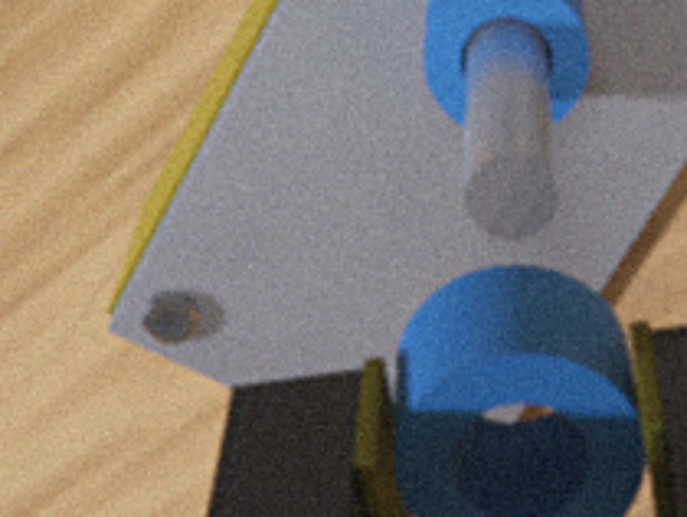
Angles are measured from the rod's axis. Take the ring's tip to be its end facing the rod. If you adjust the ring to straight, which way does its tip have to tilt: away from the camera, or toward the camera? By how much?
Away from the camera, 2 degrees
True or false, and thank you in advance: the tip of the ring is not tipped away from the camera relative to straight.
True
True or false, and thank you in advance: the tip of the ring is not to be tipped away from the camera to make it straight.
False
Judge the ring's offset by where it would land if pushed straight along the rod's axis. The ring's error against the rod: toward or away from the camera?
Toward
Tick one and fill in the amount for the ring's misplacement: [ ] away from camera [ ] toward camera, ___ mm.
Toward camera, 3.0 mm
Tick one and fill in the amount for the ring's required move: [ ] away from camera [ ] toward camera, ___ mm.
Away from camera, 3.0 mm
